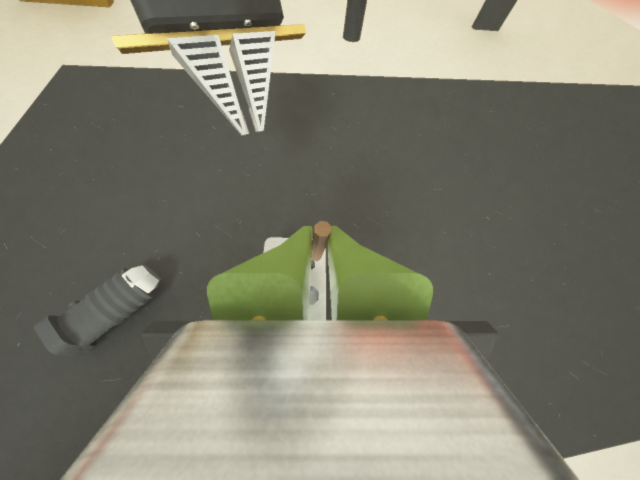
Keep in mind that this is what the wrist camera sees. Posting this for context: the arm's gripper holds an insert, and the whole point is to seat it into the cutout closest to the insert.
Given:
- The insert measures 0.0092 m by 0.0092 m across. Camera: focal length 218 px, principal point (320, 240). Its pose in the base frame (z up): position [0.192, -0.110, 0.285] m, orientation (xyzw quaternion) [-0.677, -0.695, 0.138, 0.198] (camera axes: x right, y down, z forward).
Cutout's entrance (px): (310, 264)
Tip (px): (316, 256)
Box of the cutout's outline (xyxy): [304, 259, 315, 269]
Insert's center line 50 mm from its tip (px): (320, 239)
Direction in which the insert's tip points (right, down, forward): [-0.07, 0.28, 0.96]
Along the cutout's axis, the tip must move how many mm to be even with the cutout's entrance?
Can't tell exactly at this size: roughly 4 to 26 mm. A closer look would settle it.
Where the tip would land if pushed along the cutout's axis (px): (314, 263)
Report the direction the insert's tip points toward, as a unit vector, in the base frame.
[-0.20, 0.02, -0.98]
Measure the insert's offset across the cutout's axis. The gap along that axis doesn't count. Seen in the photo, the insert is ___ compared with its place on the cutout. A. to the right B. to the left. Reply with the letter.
A
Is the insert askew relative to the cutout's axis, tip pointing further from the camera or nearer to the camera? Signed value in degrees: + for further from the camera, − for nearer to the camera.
11
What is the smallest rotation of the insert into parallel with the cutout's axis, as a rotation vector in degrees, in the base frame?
[-1, -11, 0]
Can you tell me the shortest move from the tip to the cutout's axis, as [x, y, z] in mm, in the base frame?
[0.6, -4.1, 0.0]
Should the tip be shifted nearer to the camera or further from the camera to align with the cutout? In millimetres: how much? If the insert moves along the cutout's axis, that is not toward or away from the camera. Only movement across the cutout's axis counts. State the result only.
Nearer, 1 mm
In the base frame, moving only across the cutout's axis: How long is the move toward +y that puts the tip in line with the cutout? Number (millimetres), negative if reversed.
-4
